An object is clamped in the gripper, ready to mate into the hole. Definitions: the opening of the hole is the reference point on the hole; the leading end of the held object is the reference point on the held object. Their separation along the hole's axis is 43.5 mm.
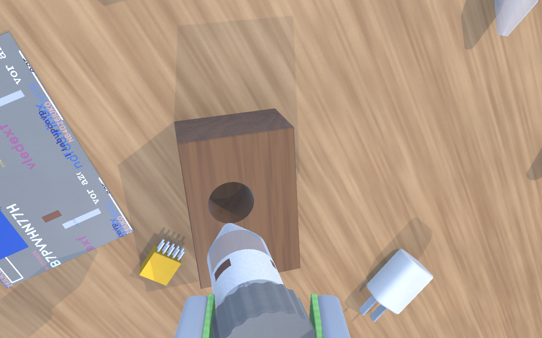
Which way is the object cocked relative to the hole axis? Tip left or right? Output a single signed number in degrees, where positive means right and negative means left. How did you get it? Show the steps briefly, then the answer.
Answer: Tip at (229, 228)
50 mm back along its center line: (254, 308)
If it were straight, that would be at (253, 309)
The difference has a component of 0.4 px right
At about 3.23 px/mm, that's 0.4 / 3.23 = 0.1 mm
Its tail end leans asin(0.1 / 50) = 0° that way
Final answer: 0
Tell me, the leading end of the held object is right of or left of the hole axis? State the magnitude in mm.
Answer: 4.7 mm left
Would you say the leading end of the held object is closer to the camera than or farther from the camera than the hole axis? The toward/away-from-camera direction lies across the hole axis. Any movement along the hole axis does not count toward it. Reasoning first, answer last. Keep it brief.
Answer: Tip at (229, 228), hole at (231, 203)
Gap along the axis ≈ 43.5 mm
Pushed straight in, it lands at (215, 186)
Its miss has a component of 21.1 px closer to the camera
Scale that way ≈ 1.73 px/mm
Offset = 21.1 / 1.73 = 12.2 mm
Final answer: Closer
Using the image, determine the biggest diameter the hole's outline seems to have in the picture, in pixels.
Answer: 47
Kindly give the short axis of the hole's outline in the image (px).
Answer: 40
